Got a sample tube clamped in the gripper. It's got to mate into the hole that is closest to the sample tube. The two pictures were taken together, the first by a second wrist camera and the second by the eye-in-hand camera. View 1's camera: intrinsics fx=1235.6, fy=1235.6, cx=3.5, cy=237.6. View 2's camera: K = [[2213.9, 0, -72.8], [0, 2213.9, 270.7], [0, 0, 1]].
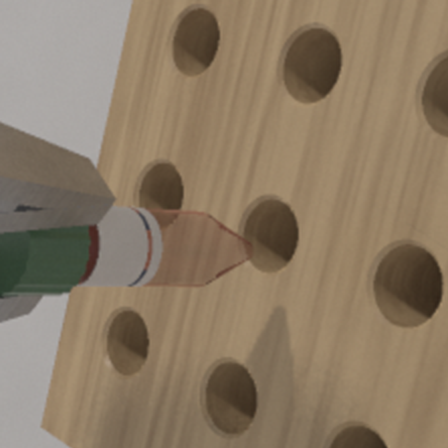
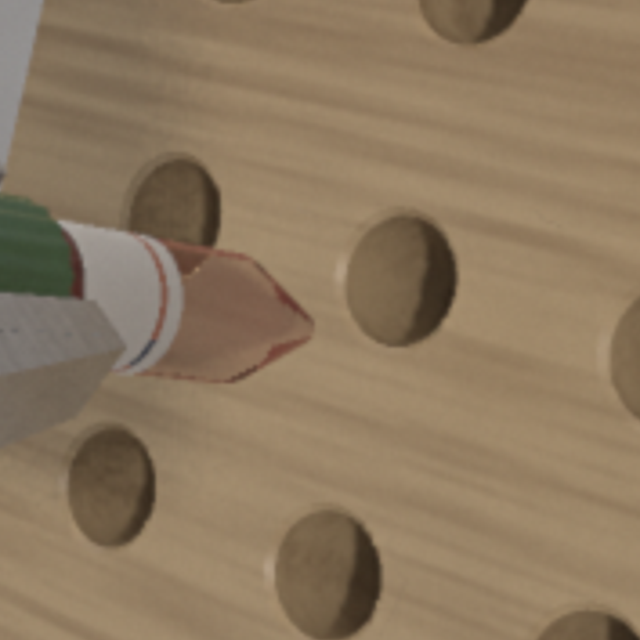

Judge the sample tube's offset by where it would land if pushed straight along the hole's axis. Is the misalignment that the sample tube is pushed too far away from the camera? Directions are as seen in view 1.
No
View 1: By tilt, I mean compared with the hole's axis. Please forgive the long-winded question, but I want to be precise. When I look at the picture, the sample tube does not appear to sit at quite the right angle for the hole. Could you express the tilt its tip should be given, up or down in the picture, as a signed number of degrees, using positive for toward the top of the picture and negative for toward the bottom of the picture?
-2°
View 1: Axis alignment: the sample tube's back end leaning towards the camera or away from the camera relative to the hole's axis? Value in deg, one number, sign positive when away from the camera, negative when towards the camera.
+1
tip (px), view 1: (246, 251)
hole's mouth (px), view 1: (267, 235)
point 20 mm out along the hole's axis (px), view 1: (146, 225)
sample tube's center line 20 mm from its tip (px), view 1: (115, 246)
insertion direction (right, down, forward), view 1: [0.82, 0.06, 0.57]
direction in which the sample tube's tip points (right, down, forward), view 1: [0.83, 0.03, 0.56]
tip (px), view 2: (302, 328)
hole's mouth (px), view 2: (395, 280)
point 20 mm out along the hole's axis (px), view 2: (212, 251)
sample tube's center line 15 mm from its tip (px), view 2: (152, 307)
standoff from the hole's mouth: 7.5 mm
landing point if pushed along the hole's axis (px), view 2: (366, 337)
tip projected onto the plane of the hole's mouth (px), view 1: (290, 254)
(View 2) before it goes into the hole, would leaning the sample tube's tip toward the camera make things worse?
yes
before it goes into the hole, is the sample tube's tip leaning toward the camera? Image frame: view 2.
yes
